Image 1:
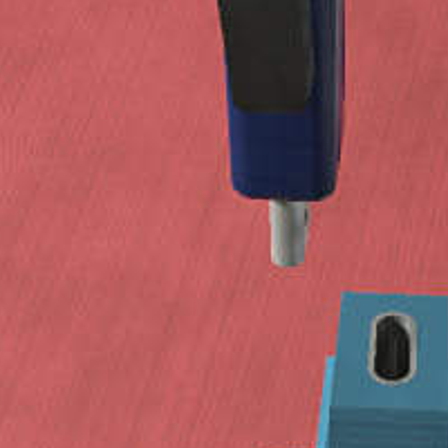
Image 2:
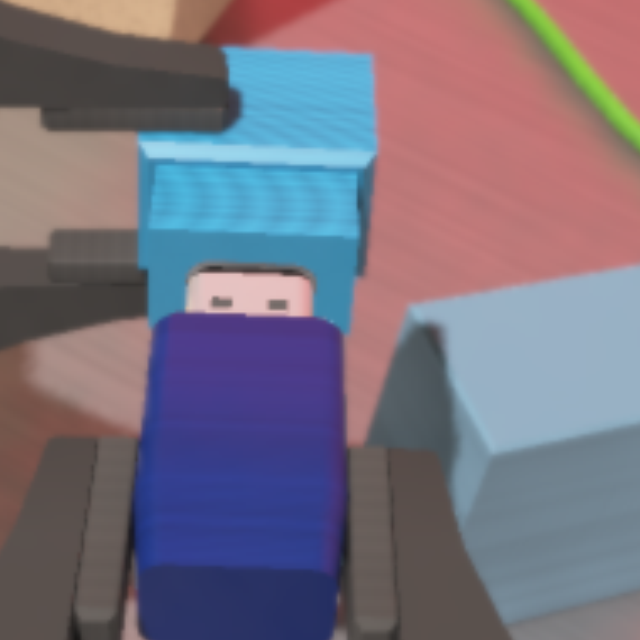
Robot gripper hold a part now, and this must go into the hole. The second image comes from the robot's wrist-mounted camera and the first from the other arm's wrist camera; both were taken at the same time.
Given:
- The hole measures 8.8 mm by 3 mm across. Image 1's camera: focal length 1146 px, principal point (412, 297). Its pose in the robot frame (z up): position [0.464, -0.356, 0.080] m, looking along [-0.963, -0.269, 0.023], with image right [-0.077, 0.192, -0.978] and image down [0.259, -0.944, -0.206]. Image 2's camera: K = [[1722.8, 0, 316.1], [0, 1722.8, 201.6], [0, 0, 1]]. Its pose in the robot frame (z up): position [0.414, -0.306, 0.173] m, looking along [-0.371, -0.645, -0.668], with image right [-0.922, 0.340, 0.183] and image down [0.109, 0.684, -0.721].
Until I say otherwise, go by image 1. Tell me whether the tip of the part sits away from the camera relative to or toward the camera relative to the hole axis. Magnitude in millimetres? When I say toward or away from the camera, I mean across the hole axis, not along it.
0 mm
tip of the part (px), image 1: (291, 239)
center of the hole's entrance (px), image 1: (392, 347)
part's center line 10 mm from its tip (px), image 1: (289, 125)
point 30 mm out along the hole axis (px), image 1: (407, 6)
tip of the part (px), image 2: (250, 286)
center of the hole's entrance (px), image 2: (251, 283)
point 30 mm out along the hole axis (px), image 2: (237, 597)
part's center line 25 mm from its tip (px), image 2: (238, 574)
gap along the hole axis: 10 mm
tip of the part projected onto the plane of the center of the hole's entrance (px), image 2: (254, 193)
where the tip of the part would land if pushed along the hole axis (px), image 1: (294, 343)
